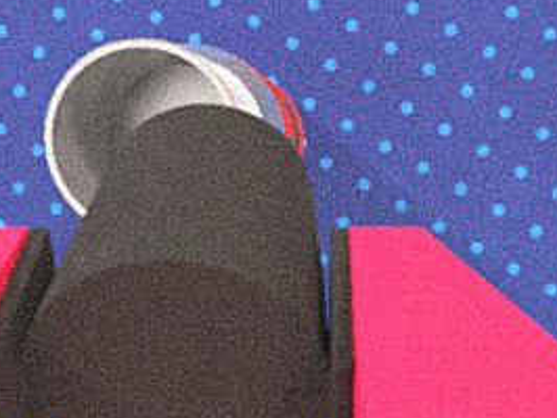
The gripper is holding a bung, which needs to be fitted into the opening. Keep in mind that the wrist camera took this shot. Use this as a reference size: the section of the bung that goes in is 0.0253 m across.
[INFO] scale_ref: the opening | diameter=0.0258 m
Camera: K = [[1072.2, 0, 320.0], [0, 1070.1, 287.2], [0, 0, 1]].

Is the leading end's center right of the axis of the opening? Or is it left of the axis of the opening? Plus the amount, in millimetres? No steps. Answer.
Right, 13.8 mm

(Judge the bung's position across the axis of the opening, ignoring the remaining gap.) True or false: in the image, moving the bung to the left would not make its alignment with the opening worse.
True

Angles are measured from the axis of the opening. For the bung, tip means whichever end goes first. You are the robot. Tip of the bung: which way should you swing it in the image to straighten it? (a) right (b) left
a

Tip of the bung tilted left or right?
Left

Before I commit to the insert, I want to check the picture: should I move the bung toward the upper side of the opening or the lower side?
Move it toward the upper side in the picture.

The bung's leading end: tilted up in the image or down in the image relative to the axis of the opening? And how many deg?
Up, 26 deg

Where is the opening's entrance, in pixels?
(142, 140)

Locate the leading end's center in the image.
(210, 197)

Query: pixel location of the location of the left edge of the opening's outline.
(51, 140)

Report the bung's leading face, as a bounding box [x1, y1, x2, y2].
[109, 103, 312, 281]

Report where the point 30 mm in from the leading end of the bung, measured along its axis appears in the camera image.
(182, 361)

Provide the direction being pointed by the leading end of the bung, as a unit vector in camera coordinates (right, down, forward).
[0.00, -0.56, 0.83]

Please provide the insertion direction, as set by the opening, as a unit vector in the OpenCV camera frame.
[0.03, -0.13, 0.99]

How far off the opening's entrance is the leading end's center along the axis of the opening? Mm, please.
Hard to tell from nearly end-on: roughly 28 to 44 mm. A look from the side would settle it.

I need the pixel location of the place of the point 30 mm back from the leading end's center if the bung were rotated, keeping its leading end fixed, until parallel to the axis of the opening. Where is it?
(162, 215)

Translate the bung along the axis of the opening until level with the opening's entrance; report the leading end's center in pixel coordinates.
(240, 186)

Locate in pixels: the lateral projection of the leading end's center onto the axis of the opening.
(86, 139)
